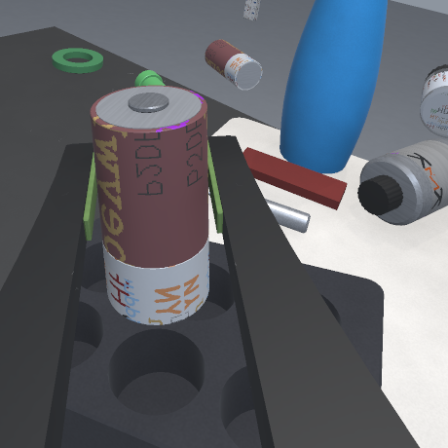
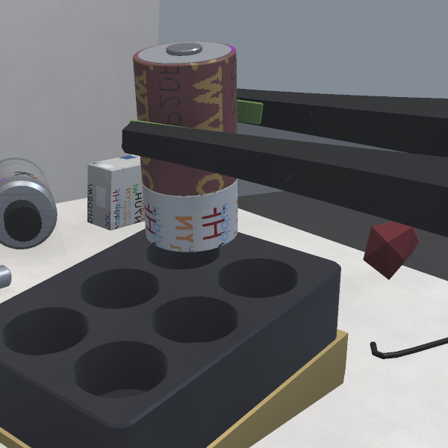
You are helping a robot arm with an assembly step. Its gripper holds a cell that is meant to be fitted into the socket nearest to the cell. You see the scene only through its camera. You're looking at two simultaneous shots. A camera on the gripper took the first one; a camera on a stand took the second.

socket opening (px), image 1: (156, 368)
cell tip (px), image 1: (158, 285)
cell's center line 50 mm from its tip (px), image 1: (148, 105)
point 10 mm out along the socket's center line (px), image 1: (154, 340)
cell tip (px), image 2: (191, 232)
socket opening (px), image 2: (194, 318)
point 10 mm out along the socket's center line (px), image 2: (193, 289)
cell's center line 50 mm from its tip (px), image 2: (184, 51)
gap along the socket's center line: 28 mm
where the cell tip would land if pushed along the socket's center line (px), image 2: (195, 315)
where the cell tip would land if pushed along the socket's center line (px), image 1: (162, 366)
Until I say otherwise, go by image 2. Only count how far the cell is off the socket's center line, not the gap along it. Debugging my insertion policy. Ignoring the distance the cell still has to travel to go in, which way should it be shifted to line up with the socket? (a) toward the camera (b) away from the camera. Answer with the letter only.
a
